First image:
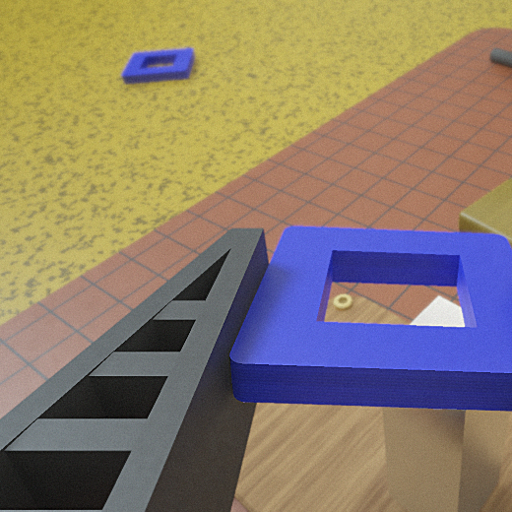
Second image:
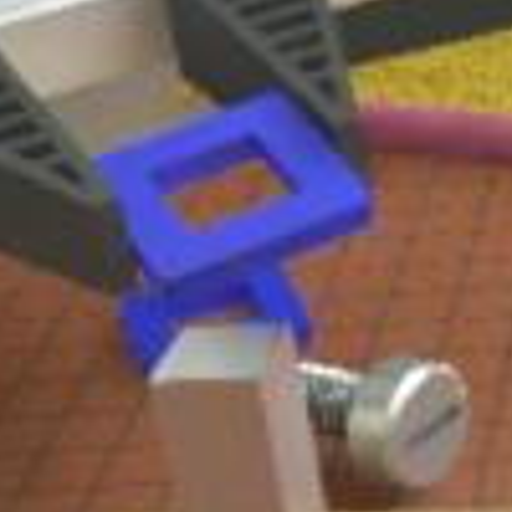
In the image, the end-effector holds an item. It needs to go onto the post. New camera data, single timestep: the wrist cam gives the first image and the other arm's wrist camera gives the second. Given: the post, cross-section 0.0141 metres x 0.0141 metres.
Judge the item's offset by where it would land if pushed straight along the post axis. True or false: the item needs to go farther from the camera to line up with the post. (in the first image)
True

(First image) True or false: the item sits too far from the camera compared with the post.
False

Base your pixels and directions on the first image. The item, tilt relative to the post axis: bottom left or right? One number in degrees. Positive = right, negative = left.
-4

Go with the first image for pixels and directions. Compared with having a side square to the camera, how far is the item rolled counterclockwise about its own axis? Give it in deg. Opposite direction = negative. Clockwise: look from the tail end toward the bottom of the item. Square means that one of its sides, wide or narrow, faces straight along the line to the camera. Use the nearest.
2

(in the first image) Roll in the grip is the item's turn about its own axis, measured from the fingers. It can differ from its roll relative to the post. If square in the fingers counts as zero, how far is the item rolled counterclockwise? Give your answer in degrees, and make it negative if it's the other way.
0

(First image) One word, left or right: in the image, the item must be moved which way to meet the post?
right

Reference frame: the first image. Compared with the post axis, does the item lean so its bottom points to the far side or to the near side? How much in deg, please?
15 degrees to the near side

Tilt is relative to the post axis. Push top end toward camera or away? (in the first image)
toward
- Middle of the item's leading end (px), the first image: x=394, y=319
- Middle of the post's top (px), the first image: x=450, y=347
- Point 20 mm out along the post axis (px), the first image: x=456, y=234
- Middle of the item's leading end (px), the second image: x=229, y=208
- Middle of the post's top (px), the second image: x=220, y=351
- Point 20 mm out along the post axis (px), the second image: x=190, y=207
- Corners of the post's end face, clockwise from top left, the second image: x=184, y=327, x=290, y=323, x=257, y=377, x=147, y=380
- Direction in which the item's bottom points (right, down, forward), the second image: [0.02, 0.80, 0.60]
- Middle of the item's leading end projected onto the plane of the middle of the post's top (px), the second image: x=249, y=311
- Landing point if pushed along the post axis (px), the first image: x=398, y=400
